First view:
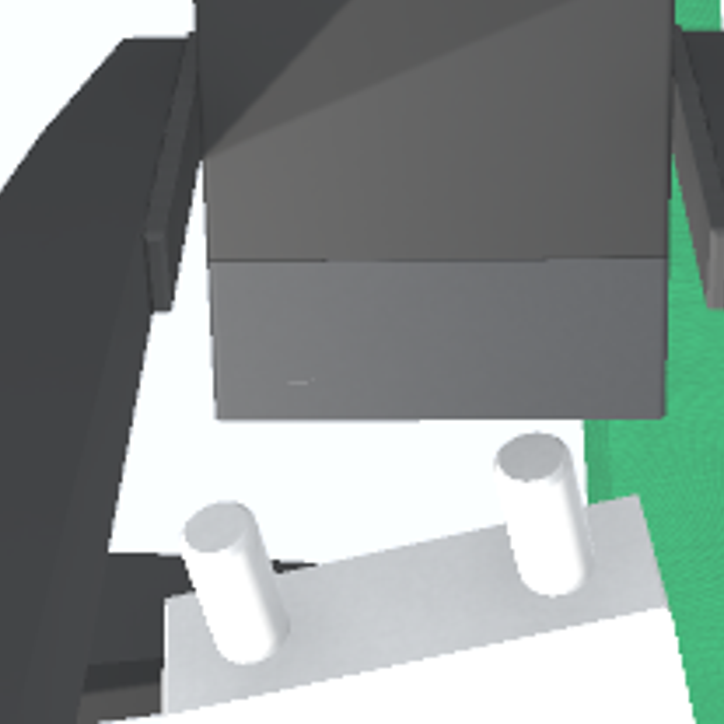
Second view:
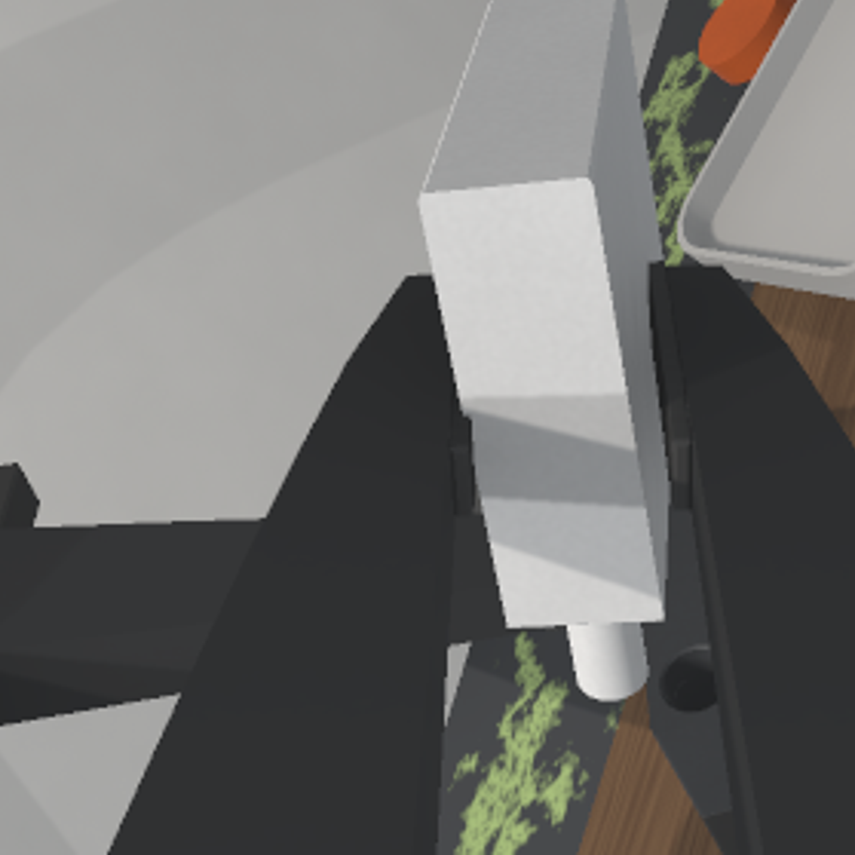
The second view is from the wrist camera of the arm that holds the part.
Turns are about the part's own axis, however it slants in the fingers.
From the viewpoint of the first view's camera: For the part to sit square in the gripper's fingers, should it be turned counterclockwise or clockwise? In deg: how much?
6 deg clockwise

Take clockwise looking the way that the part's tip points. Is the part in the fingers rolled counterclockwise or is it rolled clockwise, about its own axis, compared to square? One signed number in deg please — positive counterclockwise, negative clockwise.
-6

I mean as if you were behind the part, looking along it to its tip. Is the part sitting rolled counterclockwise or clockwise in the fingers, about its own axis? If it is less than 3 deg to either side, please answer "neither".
clockwise
